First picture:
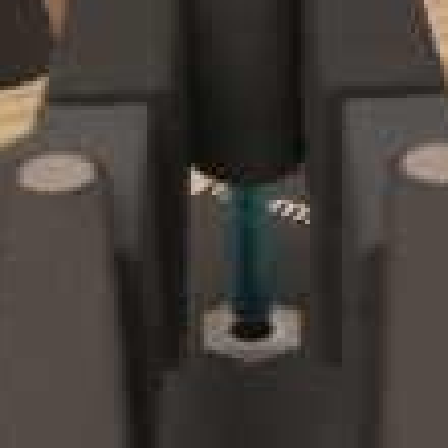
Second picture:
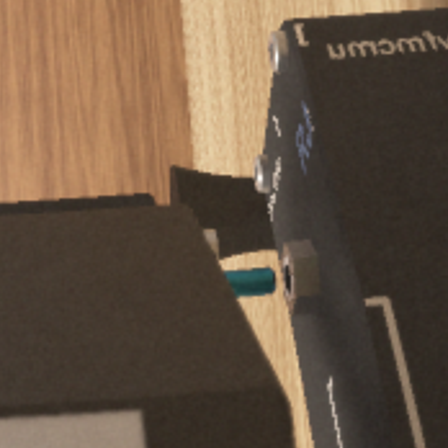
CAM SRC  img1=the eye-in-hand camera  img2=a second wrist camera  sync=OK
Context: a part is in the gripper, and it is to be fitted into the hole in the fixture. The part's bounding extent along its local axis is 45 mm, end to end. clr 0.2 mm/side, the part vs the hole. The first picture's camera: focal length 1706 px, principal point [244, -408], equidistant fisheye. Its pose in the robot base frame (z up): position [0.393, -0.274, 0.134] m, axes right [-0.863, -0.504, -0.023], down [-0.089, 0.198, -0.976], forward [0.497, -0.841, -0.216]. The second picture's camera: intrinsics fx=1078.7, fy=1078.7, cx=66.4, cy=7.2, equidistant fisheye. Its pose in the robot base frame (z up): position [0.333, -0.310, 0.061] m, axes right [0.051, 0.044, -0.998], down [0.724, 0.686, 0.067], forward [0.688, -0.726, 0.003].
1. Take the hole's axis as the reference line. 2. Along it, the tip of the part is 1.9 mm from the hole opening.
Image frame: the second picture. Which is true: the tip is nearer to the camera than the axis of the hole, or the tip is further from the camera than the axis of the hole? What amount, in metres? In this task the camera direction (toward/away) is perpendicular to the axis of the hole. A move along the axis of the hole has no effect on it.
0.000 m
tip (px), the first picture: [251, 314]
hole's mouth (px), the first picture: [251, 329]
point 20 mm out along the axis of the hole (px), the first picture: [247, 155]
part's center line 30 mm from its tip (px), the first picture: [244, 41]
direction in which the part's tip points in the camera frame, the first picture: [0.02, 0.98, 0.22]
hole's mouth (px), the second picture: [288, 279]
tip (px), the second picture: [274, 280]
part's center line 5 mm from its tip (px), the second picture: [239, 283]
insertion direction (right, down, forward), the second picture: [1.00, -0.07, 0.00]
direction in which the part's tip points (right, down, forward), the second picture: [1.00, -0.07, 0.00]
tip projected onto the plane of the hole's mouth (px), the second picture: [288, 279]
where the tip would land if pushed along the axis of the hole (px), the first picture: [252, 329]
